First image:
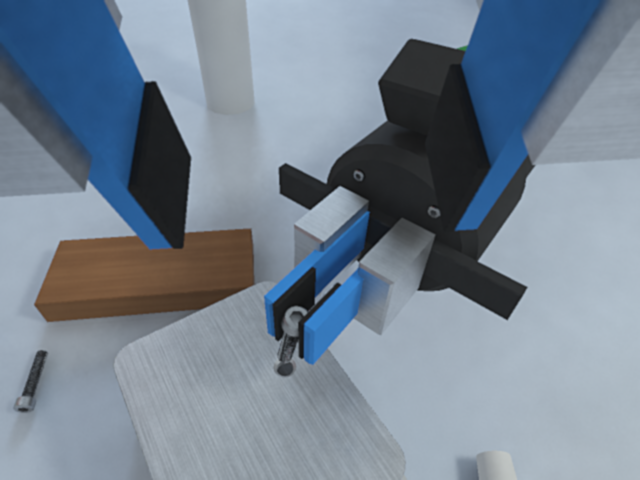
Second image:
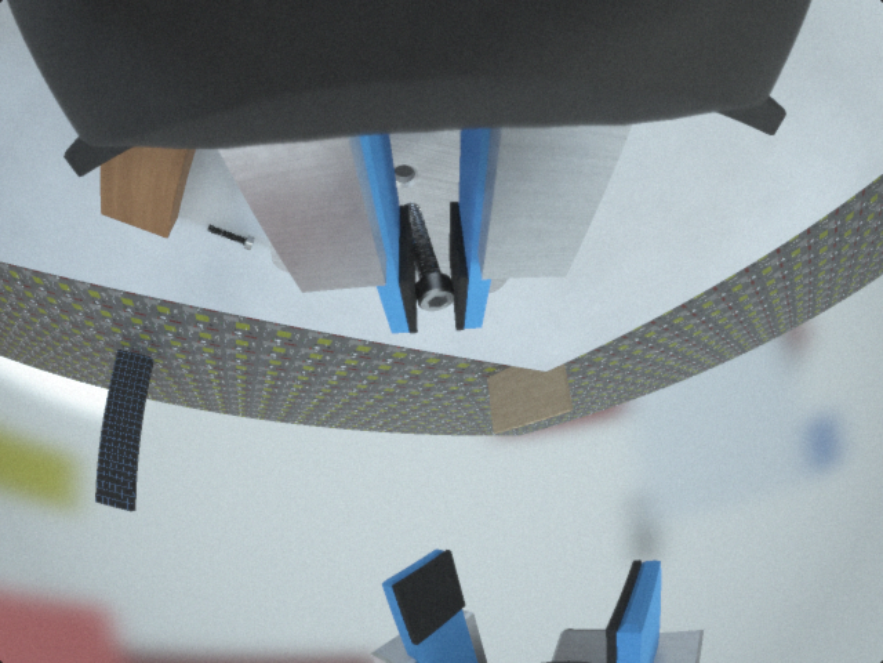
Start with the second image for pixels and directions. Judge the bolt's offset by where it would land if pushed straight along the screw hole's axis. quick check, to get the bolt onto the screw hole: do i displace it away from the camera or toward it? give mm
toward the camera, 1.7 mm

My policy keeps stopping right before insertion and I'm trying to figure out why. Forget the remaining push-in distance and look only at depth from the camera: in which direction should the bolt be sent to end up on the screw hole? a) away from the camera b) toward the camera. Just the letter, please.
b

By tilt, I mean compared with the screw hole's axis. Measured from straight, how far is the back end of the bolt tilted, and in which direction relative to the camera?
2°, toward the camera

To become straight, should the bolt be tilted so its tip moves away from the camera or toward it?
It should be tilted so its tip moves toward the camera.

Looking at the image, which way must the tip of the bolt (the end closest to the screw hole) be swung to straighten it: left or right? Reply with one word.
right

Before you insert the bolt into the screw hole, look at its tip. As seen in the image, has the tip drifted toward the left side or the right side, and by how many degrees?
The left side, 11 degrees

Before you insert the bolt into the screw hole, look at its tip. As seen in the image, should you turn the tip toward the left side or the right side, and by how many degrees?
The right side, 11 degrees

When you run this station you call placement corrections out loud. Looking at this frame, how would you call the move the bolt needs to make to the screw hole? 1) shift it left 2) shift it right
1
